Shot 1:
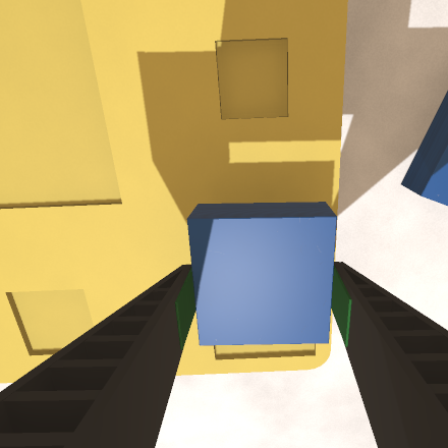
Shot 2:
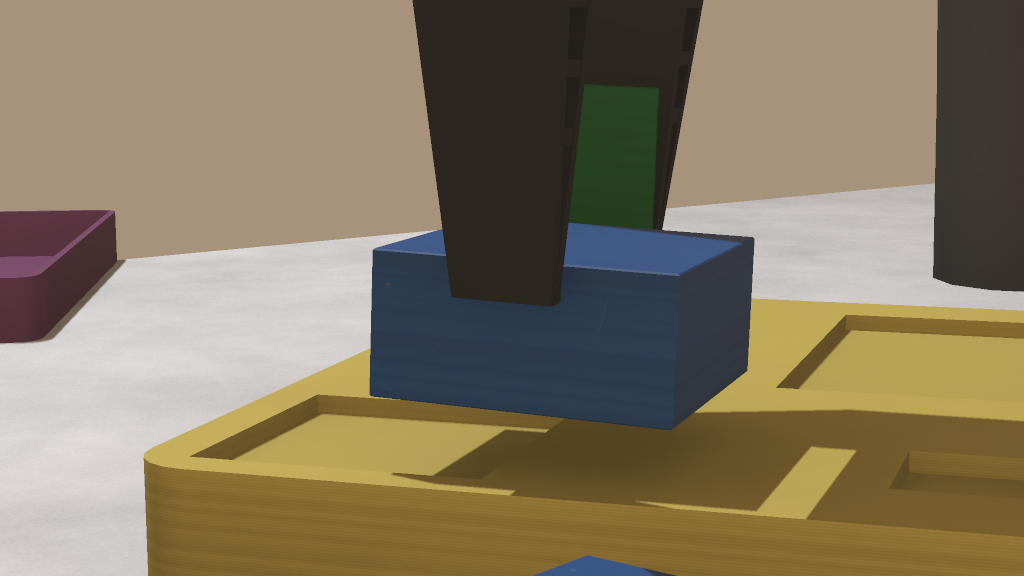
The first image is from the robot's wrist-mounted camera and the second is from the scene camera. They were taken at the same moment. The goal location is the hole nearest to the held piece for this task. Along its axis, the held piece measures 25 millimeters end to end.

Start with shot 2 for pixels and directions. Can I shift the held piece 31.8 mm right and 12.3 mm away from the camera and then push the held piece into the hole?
Not yet. That move goes the wrong way. Swing the held piece's tail end 2° left, pivoting on its leading end. Shift the held piece 31.8 mm left and 12.3 mm away from the camera. Then guide it straight in.
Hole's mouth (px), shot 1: (263, 314)
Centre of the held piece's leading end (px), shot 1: (262, 262)
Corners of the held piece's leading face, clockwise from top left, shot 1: (198, 203), (325, 201), (319, 313), (207, 315)
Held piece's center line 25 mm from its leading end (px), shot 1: (263, 285)
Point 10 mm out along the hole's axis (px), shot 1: (263, 325)
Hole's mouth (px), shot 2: (391, 432)
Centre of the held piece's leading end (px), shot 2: (567, 383)
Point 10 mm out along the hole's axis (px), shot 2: (390, 379)
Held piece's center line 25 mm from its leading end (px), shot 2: (572, 243)
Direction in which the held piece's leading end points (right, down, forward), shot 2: [-0.03, 0.99, 0.16]
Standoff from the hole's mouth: 11.3 mm
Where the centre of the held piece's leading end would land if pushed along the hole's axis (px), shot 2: (567, 446)
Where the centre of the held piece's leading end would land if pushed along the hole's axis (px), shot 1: (262, 252)
